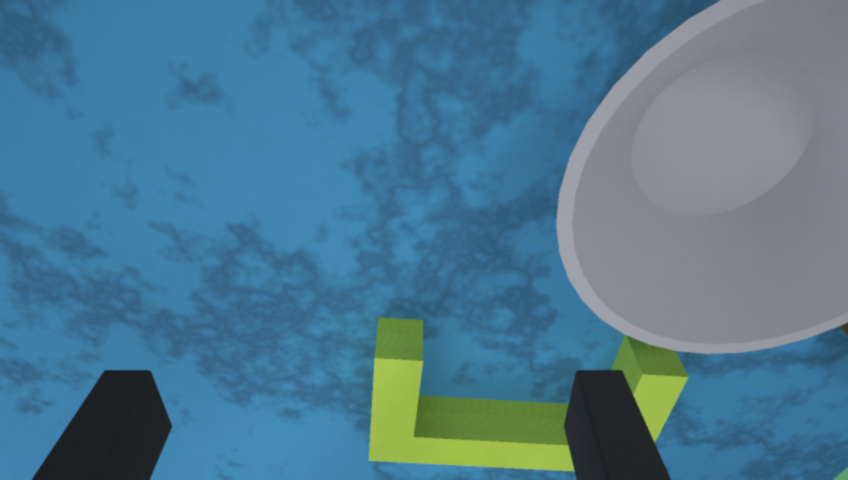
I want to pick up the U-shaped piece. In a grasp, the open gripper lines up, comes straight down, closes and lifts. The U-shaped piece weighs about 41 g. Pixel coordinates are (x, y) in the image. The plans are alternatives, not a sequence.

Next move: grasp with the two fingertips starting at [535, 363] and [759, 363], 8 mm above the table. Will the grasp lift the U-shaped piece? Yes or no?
Yes

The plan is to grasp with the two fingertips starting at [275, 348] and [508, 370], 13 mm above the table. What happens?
It's held firmly, and lifts cleanly.

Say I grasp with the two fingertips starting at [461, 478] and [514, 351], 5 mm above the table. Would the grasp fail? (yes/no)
no

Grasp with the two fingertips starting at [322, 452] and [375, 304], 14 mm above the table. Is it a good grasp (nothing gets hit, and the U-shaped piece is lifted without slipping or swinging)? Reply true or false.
false

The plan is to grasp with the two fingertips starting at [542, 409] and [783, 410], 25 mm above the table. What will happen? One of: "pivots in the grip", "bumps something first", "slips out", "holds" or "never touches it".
never touches it

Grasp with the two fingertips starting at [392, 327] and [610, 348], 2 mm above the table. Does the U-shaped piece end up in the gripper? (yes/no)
no

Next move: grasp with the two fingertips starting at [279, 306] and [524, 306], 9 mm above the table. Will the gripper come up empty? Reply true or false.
true
